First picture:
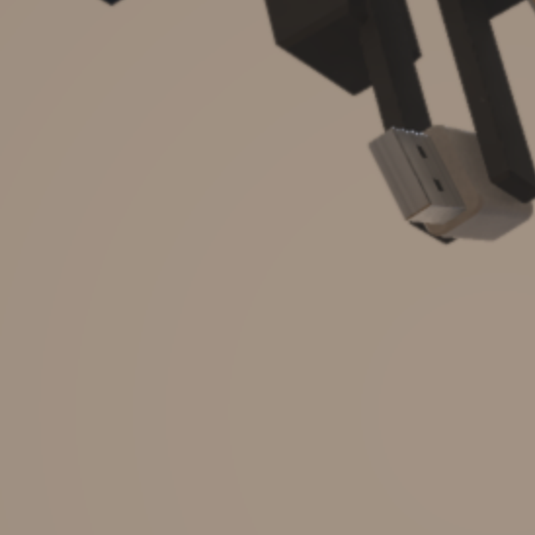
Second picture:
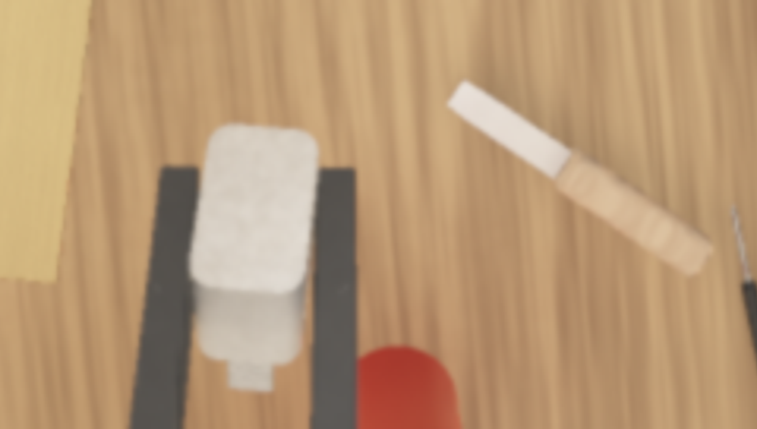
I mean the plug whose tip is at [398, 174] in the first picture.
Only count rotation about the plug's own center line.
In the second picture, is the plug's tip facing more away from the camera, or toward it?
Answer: Away
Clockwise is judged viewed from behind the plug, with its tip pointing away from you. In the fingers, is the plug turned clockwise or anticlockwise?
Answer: Clockwise
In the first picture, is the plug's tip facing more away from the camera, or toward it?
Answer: Toward
